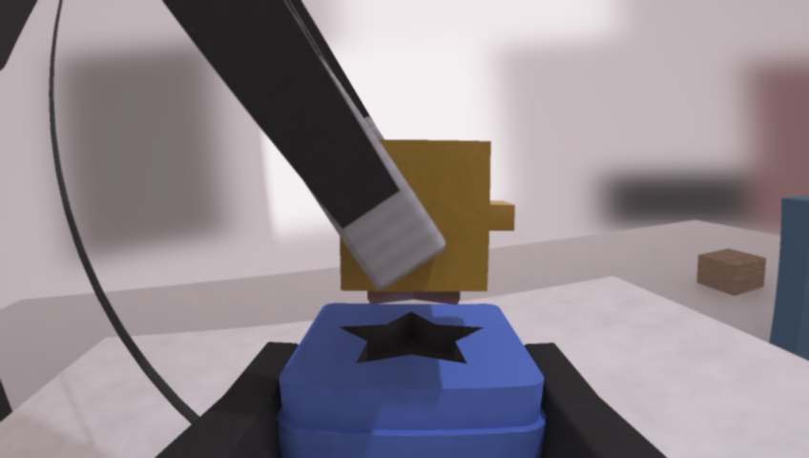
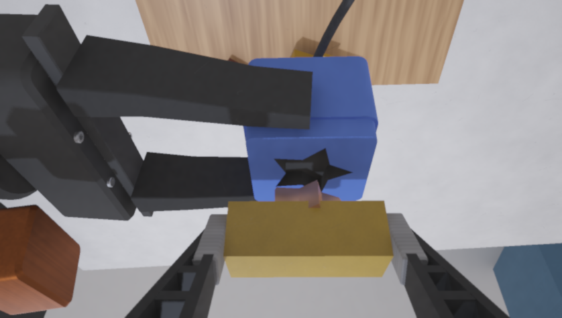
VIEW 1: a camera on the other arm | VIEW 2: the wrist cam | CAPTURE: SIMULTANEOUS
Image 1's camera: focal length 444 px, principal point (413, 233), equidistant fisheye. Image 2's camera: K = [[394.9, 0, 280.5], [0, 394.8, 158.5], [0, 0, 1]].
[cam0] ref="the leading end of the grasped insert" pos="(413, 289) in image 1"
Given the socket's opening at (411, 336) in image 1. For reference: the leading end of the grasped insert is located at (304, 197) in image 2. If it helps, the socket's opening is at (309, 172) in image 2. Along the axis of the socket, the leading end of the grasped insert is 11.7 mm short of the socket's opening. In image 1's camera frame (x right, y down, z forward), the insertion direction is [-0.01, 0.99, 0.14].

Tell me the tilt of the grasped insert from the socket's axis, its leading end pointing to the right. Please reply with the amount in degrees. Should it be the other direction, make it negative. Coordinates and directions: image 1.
0
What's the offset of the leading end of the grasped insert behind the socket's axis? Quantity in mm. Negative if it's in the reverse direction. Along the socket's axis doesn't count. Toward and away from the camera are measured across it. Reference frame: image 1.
-2.4
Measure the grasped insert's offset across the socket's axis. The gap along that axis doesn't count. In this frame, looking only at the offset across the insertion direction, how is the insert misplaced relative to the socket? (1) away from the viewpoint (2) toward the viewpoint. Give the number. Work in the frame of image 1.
2
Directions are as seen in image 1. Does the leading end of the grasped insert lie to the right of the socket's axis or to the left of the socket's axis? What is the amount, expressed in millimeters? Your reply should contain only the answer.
0.5 mm right
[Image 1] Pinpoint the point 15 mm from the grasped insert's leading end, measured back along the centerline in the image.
(414, 218)
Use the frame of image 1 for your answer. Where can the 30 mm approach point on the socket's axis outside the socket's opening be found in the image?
(412, 201)
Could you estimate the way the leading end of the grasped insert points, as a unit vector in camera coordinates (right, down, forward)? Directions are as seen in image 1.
[-0.01, 0.99, 0.14]
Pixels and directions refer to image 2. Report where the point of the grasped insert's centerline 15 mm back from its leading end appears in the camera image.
(305, 231)
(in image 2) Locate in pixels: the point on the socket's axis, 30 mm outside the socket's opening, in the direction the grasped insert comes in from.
(312, 239)
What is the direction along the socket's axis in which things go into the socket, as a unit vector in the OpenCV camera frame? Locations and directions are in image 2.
[0.01, -0.81, 0.58]
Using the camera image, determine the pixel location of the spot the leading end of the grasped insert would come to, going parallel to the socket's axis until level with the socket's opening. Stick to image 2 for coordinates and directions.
(303, 173)
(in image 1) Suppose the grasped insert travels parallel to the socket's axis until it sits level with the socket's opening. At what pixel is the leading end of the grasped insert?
(413, 340)
